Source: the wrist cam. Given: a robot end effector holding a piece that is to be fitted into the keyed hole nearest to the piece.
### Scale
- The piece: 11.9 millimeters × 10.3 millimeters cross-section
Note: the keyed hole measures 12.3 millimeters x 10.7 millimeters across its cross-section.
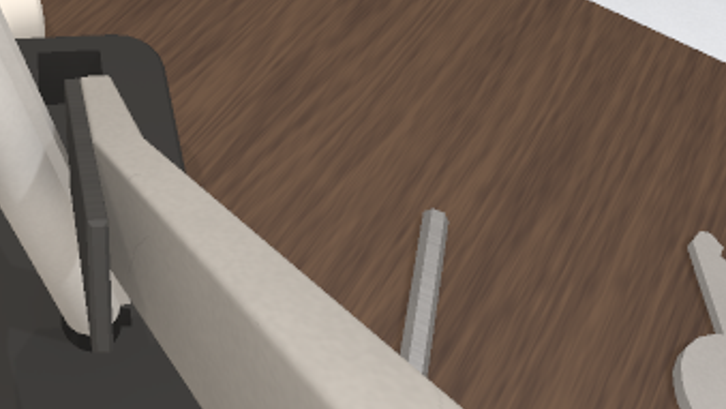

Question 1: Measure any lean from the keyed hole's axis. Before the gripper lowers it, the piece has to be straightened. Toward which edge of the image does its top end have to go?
Right
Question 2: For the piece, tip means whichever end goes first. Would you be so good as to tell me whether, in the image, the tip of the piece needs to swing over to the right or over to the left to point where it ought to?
It needs to swing 14° over to the left.
